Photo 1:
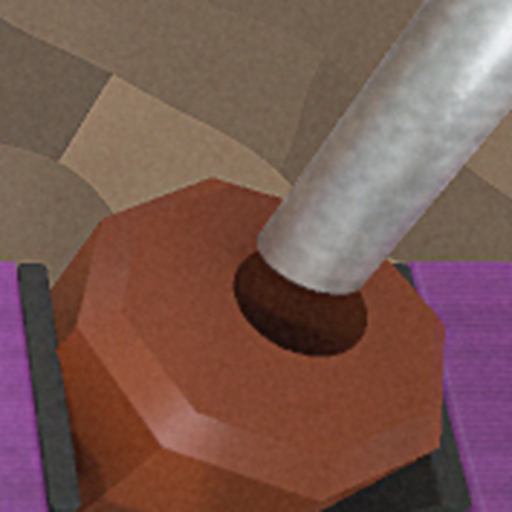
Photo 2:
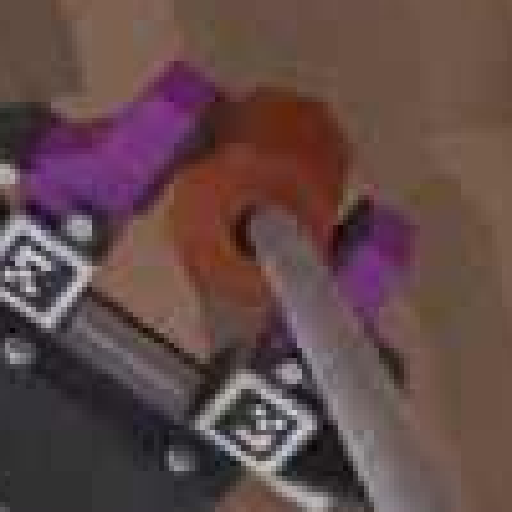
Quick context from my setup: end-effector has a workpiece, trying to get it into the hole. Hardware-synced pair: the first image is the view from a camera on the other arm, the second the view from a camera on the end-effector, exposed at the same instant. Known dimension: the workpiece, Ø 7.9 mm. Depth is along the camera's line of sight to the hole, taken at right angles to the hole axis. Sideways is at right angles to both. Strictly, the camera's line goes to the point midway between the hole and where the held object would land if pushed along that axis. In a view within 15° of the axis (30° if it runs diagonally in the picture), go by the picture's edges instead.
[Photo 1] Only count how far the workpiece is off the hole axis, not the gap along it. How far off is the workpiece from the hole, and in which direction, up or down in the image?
2 mm up

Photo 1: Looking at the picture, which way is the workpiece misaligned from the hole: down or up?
Up

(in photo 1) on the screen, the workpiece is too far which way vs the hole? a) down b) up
b

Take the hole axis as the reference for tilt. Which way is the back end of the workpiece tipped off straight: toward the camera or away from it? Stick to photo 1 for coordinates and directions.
The back end is tipped away from the camera.

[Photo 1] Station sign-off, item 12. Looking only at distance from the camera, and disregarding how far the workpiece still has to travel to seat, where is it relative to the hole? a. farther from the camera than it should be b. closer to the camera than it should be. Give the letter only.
a

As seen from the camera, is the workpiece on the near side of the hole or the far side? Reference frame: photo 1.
far

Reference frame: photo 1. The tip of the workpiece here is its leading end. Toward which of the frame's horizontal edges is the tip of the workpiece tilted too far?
Toward the bottom edge

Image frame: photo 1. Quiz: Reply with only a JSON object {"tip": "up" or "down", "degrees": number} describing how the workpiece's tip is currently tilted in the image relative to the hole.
{"tip": "down", "degrees": 9}
